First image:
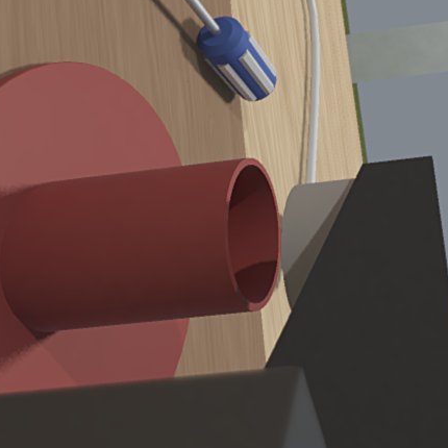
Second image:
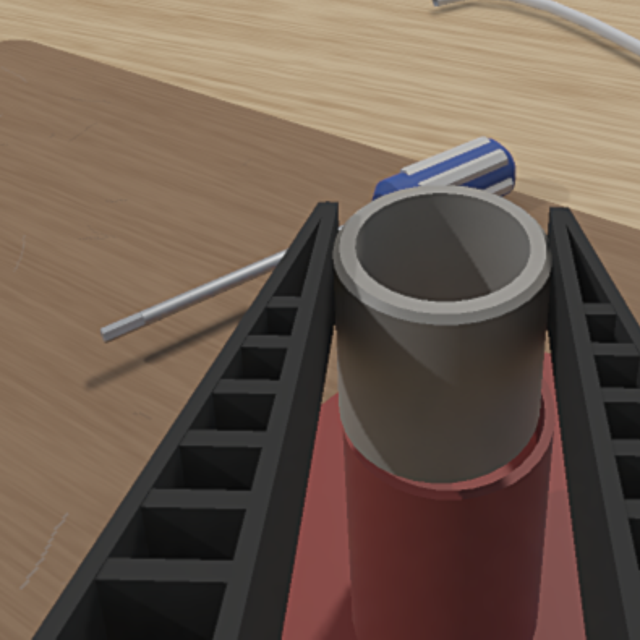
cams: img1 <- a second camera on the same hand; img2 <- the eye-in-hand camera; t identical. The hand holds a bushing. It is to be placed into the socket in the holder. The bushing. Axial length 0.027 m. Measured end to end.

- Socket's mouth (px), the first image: (256, 231)
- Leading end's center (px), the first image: (303, 253)
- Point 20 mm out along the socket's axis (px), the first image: (339, 222)
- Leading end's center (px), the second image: (439, 396)
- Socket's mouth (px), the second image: (448, 405)
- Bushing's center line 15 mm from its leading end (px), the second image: (441, 316)
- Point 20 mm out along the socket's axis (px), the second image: (450, 310)
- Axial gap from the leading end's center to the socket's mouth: 13.9 mm
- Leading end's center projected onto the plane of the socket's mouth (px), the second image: (438, 464)
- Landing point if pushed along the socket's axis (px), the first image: (240, 260)
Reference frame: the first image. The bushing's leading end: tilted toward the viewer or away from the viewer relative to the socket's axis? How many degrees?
1 degree toward
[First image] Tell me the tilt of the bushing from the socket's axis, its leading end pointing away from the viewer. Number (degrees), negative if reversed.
-1
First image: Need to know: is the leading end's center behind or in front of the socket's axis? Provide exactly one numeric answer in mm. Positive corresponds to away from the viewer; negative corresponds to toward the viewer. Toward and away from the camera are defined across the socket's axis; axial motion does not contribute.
-9.9
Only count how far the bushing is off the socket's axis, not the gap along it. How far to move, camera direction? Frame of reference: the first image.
9.9 mm away from the camera.
